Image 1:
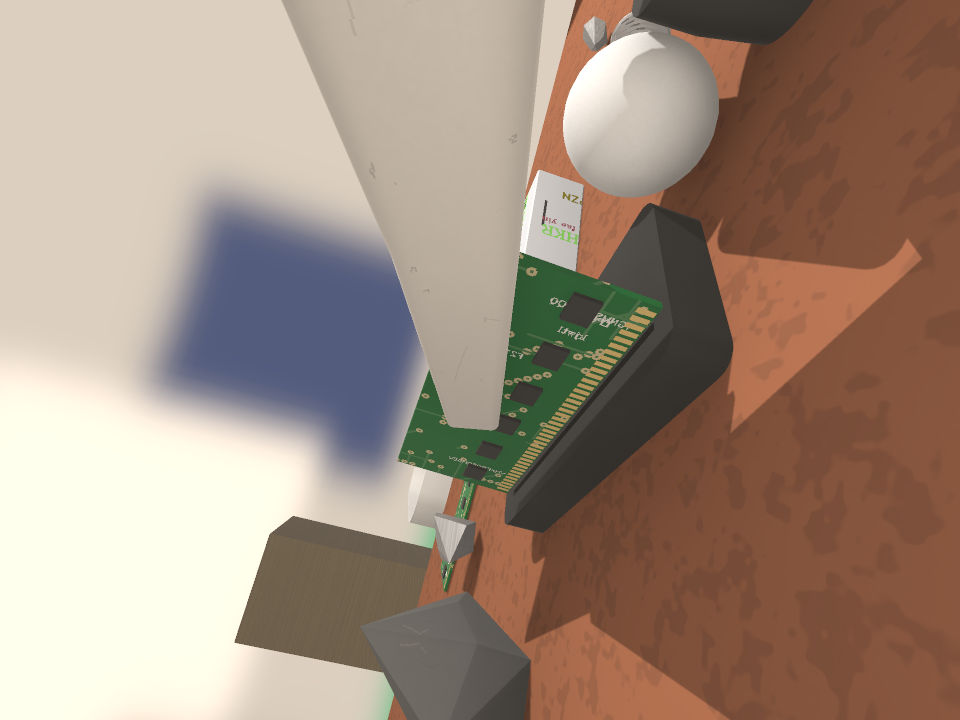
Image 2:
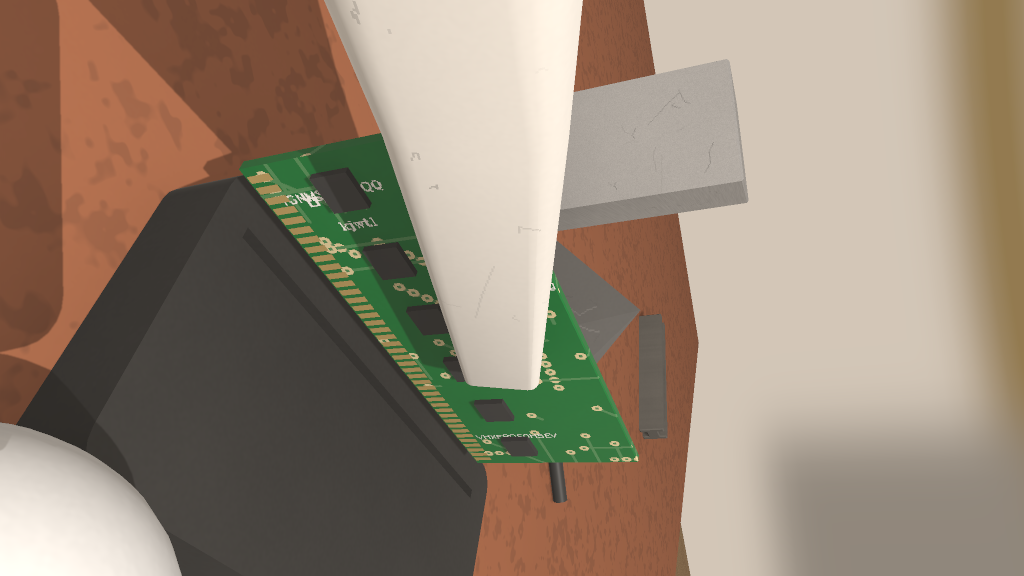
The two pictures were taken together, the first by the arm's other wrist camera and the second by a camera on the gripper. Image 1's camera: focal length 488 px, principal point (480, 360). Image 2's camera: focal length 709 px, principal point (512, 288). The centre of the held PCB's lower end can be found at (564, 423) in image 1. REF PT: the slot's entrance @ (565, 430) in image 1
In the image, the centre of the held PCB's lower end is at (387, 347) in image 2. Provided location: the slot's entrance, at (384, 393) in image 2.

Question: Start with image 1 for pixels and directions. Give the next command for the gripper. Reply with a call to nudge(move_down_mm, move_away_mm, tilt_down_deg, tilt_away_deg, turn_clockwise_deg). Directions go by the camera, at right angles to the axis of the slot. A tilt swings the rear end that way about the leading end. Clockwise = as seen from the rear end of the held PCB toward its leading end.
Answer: nudge(1.7, 9.1, 2, -1, 0)
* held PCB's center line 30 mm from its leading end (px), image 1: (445, 386)
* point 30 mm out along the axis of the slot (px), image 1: (455, 400)
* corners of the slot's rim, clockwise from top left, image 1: (648, 327), (649, 334), (514, 494), (515, 488)
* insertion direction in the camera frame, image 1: [0.95, 0.28, 0.12]
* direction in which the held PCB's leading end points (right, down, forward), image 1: [0.95, 0.31, 0.11]
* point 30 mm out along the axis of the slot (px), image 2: (541, 381)
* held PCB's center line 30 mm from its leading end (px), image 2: (549, 334)
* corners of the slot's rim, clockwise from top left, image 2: (254, 235), (469, 486), (467, 495), (249, 245)
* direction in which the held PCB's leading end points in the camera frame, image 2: [-0.93, 0.10, 0.37]
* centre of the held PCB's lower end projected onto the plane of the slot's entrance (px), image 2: (367, 349)
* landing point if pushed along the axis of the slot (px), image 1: (579, 427)
